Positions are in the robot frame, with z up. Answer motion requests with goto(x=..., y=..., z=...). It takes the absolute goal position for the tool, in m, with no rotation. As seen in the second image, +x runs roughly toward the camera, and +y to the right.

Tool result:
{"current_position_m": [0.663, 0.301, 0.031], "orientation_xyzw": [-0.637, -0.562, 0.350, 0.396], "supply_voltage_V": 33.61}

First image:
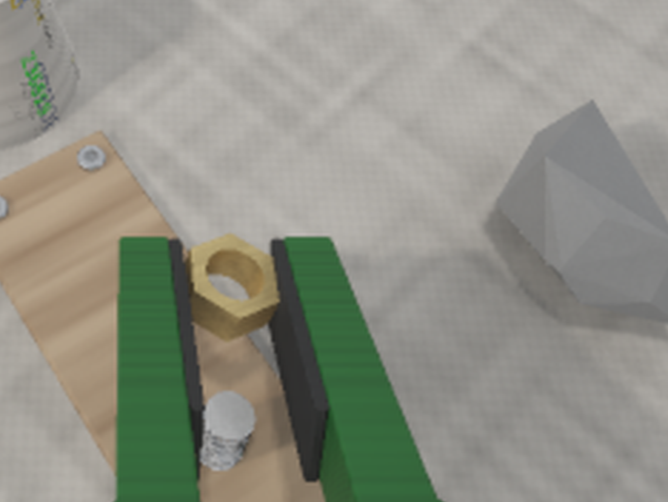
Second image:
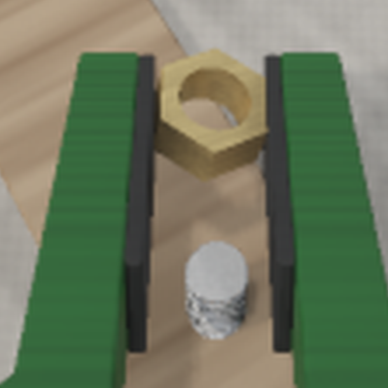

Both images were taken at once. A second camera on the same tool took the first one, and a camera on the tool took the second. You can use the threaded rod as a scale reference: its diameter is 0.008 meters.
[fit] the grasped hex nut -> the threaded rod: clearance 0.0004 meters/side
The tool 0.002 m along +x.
goto(x=0.665, y=0.301, z=0.031)
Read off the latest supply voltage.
33.61 V
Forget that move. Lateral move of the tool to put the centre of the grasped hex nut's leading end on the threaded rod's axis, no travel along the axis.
goto(x=0.676, y=0.301, z=0.031)
